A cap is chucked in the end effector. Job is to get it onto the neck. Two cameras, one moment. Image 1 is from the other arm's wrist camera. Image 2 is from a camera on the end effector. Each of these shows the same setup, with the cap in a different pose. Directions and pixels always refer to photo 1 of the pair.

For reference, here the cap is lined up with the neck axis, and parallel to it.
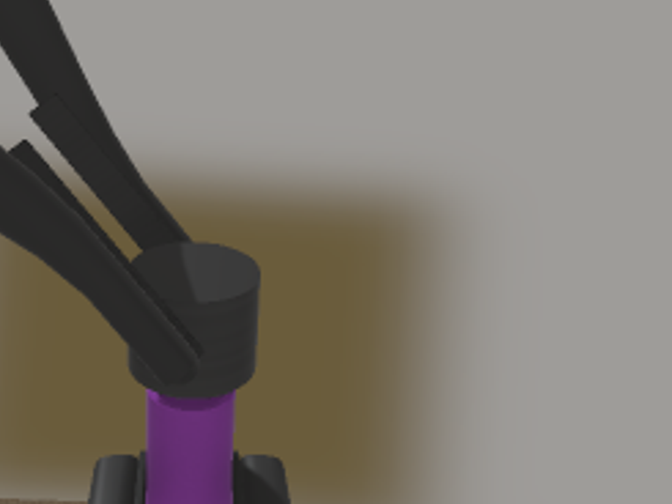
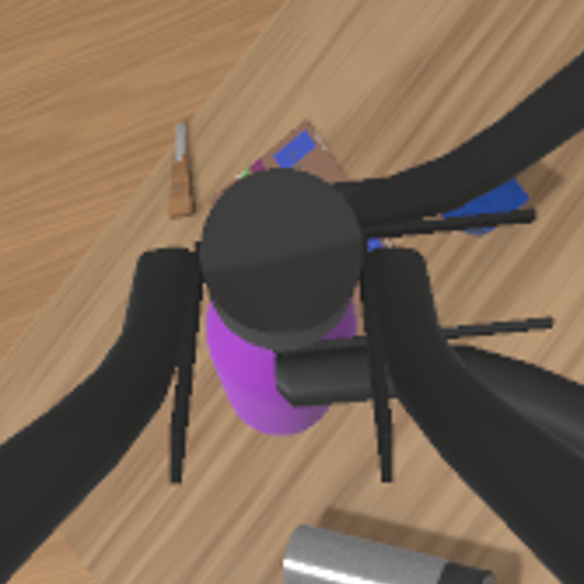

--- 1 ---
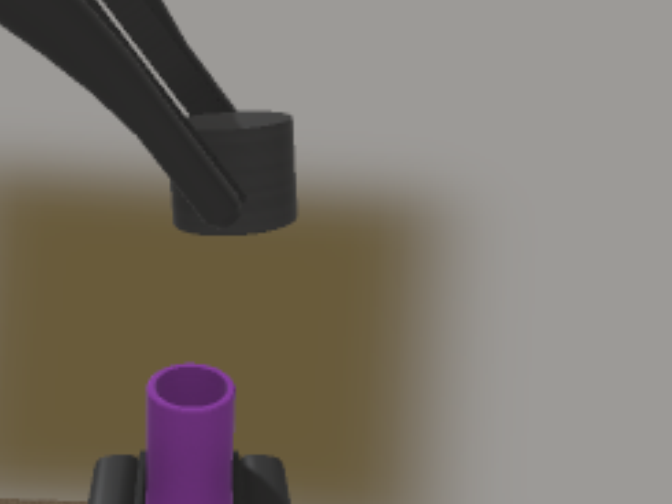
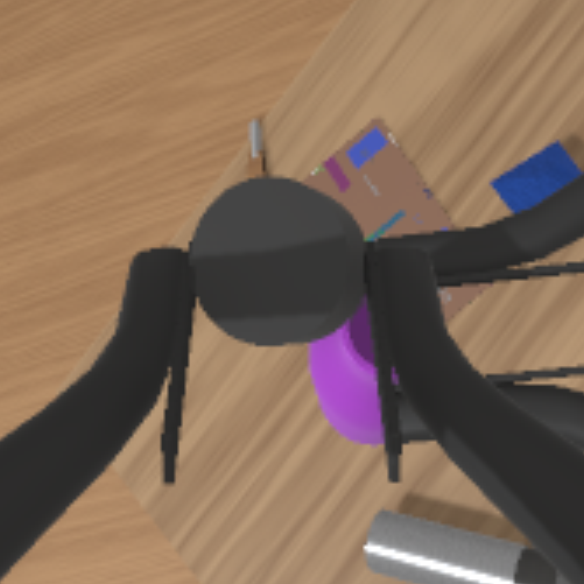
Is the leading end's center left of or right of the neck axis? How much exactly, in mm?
right, 5.9 mm
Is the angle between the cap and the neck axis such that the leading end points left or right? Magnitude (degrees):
right, 5 deg
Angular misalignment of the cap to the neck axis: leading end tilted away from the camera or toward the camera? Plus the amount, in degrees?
toward, 10 deg
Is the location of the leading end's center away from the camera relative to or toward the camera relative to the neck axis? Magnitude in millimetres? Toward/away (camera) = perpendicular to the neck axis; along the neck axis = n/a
away, 11.8 mm
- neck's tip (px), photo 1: (191, 386)

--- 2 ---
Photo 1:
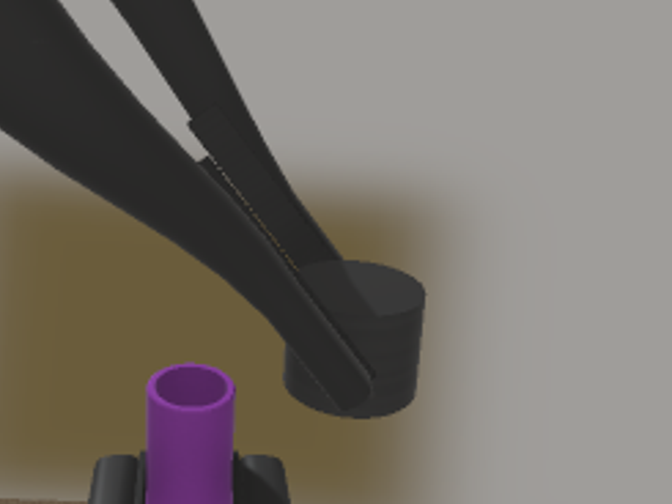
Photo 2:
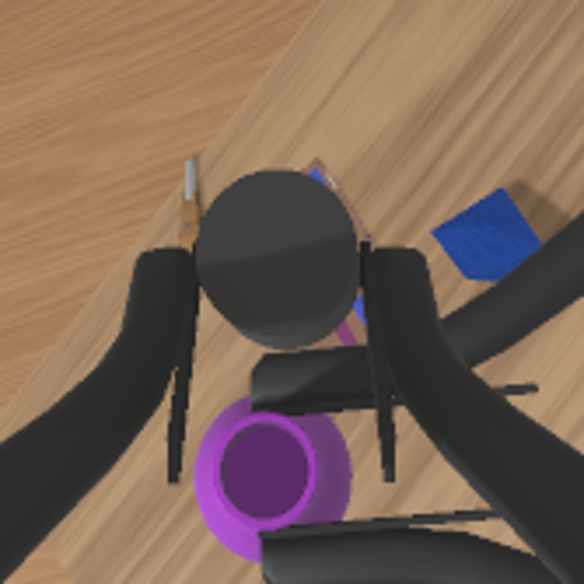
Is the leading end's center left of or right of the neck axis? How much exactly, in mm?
right, 23.0 mm
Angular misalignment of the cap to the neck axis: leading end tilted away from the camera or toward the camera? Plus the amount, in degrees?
toward, 4 deg
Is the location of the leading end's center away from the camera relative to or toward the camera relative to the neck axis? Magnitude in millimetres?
toward, 2.2 mm
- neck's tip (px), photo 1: (191, 386)

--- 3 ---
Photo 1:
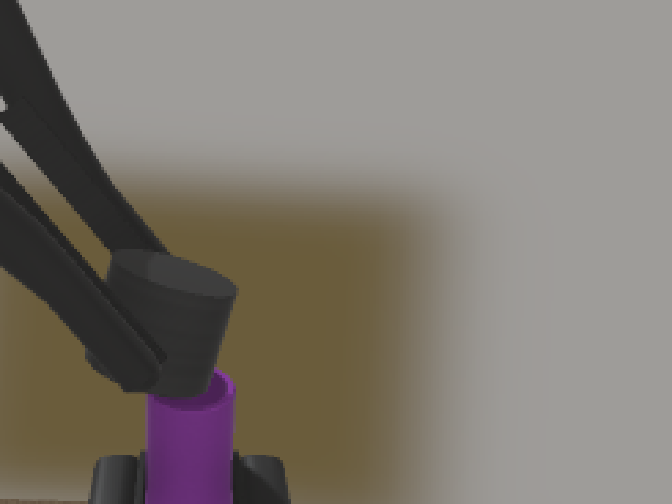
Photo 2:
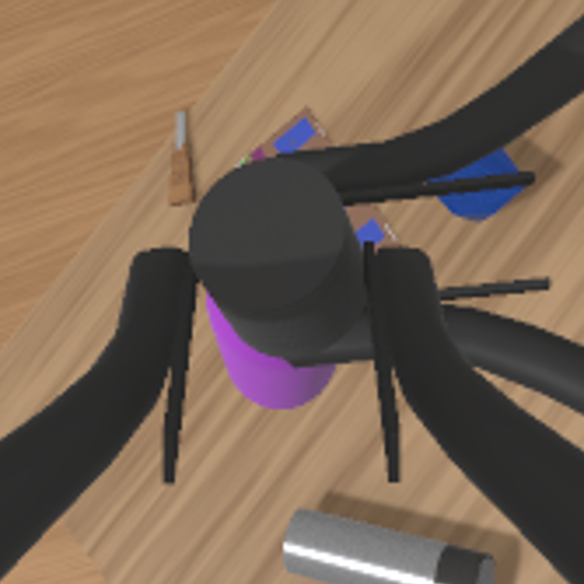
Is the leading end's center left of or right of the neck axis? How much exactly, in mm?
left, 6.7 mm
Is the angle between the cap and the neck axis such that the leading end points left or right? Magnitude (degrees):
left, 15 deg
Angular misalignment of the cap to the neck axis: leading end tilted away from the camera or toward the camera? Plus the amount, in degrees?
toward, 13 deg
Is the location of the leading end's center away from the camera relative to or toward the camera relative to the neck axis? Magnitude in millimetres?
toward, 1.3 mm
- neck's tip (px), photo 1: (191, 386)
